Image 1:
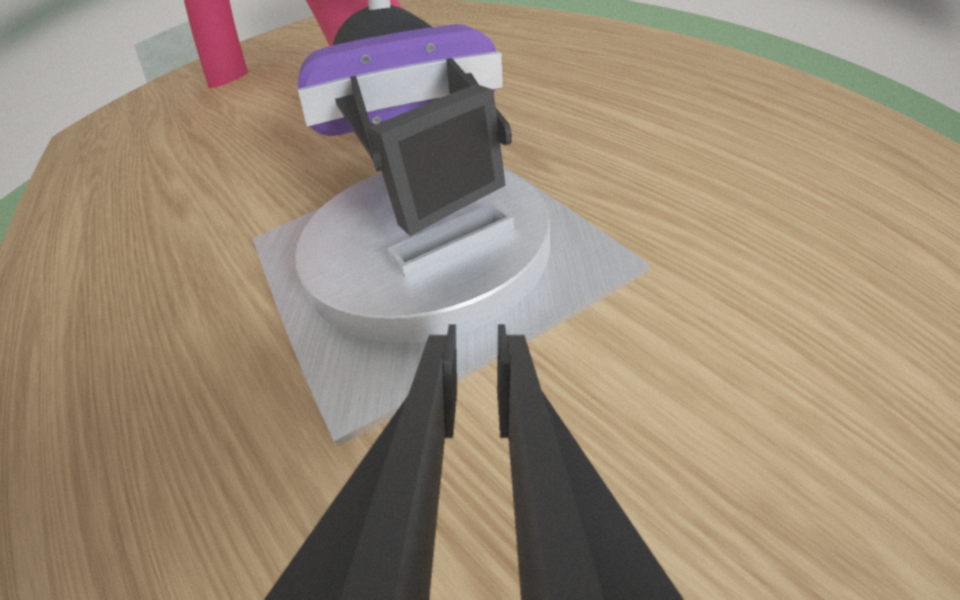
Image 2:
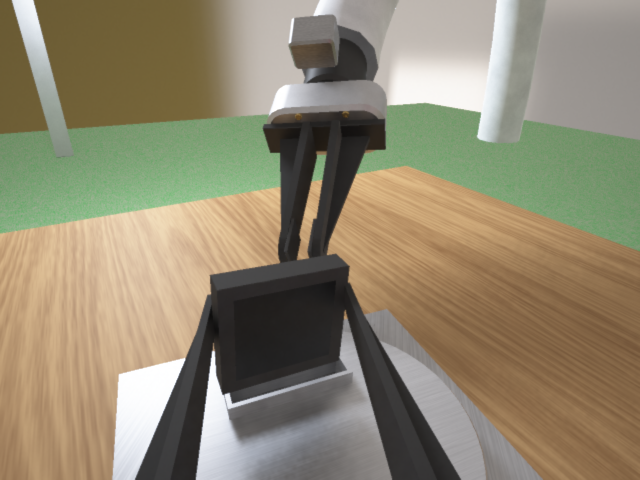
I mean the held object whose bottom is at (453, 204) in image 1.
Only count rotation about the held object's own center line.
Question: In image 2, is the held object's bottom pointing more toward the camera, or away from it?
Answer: Away

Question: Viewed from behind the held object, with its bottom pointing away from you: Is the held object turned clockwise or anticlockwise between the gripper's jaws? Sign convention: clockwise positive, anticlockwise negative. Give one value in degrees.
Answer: -18

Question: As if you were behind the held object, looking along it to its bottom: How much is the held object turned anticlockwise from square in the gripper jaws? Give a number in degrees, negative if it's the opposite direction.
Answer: 18
